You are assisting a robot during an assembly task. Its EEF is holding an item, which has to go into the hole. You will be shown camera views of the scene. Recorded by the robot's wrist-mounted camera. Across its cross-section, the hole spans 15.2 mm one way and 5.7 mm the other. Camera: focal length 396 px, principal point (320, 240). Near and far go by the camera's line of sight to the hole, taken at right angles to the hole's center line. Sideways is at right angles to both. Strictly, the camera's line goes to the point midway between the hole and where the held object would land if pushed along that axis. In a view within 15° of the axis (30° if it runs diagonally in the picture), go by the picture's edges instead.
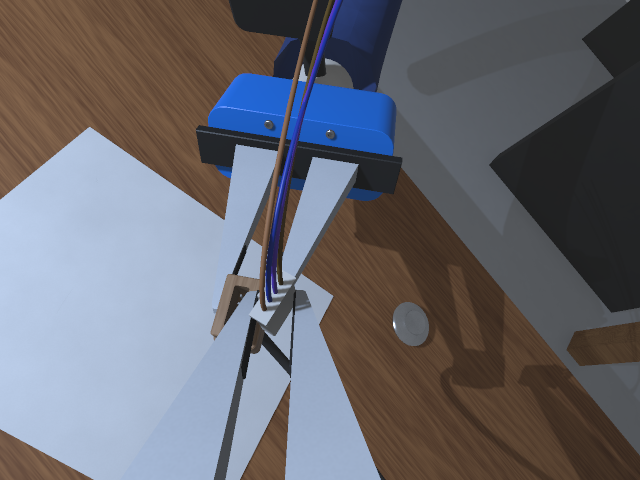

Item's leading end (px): (279, 314)
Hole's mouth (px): (236, 306)
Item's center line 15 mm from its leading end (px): (276, 304)
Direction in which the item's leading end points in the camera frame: [-0.01, 0.39, 0.92]
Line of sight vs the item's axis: 13°
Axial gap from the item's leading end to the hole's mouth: 3.7 mm
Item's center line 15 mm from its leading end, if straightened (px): (276, 304)
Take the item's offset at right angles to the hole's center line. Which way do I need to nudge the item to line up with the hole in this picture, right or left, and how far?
Left, 11.5 mm
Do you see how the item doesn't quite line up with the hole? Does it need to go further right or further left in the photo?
It needs to go further left.
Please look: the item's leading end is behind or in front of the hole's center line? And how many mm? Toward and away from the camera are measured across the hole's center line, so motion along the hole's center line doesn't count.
12.0 mm in front
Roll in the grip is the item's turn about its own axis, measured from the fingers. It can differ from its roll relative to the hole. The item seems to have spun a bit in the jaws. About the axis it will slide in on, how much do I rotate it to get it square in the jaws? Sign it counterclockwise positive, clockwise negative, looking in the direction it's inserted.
32°
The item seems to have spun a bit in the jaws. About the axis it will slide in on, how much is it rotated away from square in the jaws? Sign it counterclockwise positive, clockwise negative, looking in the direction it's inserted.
-32°
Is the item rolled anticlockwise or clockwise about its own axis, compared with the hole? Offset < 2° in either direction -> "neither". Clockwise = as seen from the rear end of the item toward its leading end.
Clockwise
